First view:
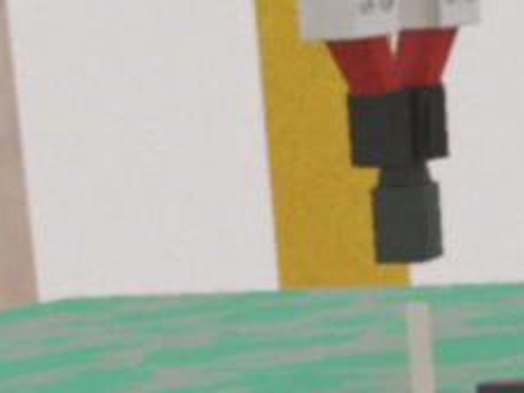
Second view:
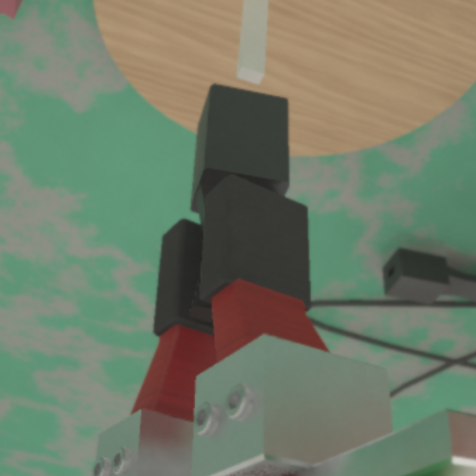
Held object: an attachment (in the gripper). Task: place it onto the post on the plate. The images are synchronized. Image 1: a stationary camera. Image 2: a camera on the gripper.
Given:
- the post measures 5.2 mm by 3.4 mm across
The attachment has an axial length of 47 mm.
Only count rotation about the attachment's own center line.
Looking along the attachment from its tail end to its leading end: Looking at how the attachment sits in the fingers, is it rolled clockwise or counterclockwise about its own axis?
Counterclockwise
